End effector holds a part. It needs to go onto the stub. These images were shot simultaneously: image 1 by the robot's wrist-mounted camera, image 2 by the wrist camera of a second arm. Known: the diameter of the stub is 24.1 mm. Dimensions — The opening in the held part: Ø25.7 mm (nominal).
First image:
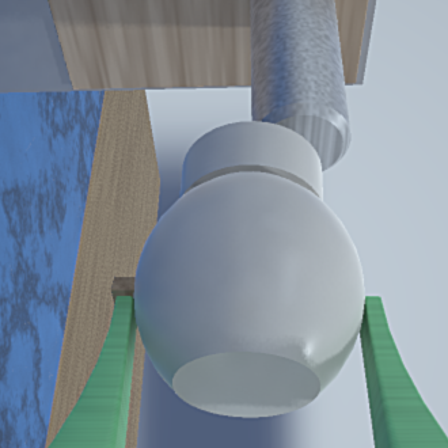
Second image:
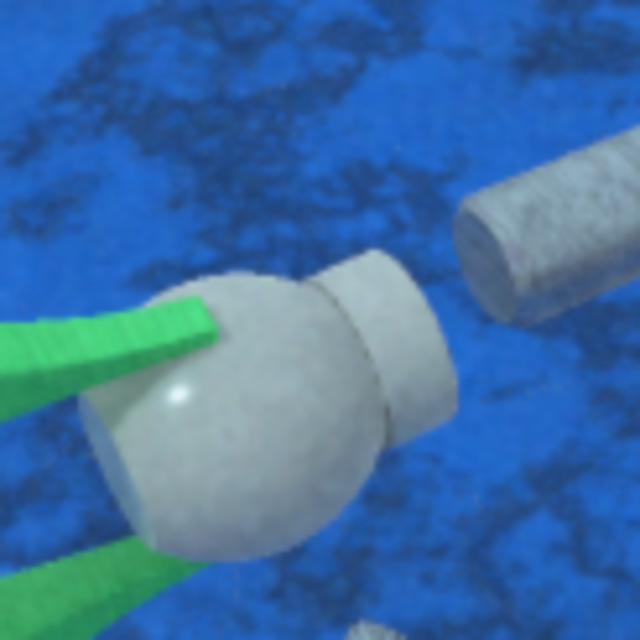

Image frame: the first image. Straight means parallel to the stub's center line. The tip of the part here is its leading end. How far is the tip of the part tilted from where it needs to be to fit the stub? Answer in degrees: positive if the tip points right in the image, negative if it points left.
+1.7°

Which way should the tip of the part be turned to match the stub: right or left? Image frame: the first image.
Left

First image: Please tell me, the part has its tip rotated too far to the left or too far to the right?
Too far to the right.

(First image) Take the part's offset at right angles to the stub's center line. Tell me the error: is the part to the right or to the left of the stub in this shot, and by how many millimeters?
To the left, 11.9 millimeters

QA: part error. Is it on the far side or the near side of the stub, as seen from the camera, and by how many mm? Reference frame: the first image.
Near side, 5.0 mm
